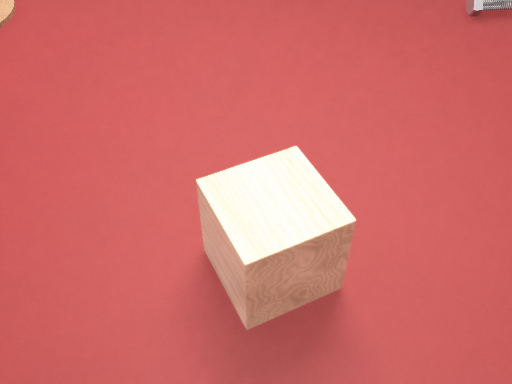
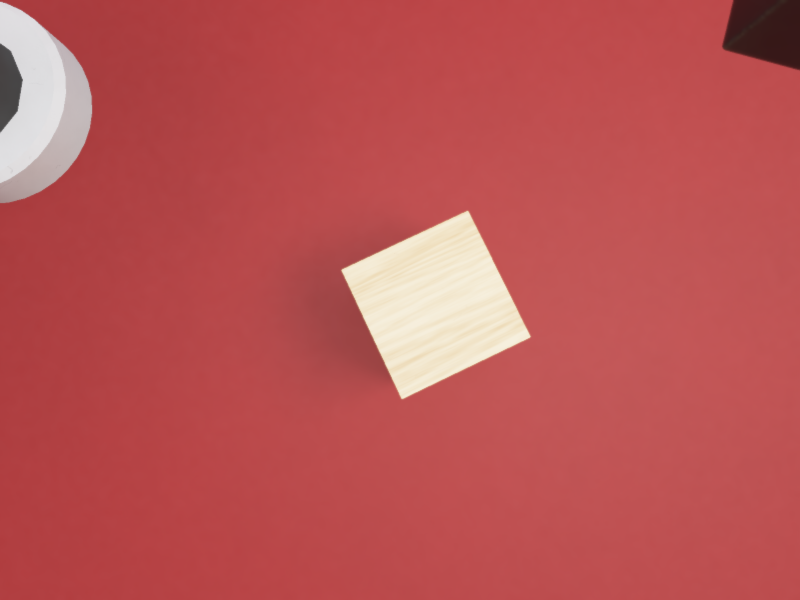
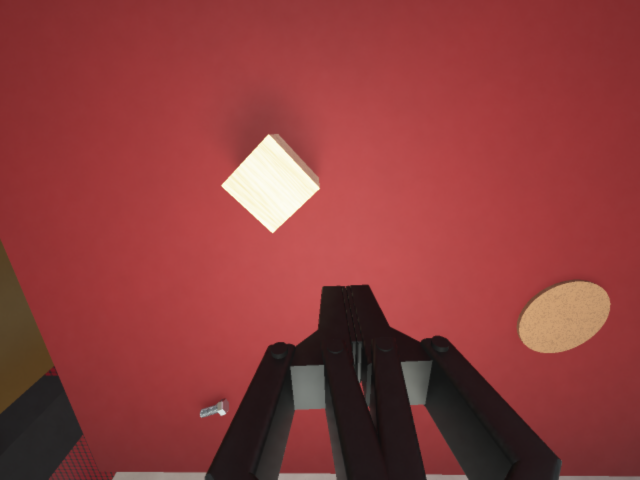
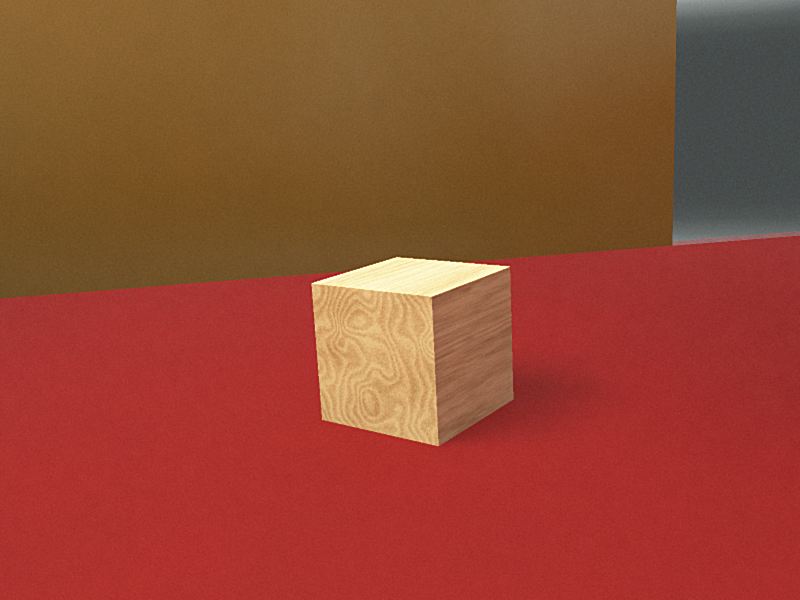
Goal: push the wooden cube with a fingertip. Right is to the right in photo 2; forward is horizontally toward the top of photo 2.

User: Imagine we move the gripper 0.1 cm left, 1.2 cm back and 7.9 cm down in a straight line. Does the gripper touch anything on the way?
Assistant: No
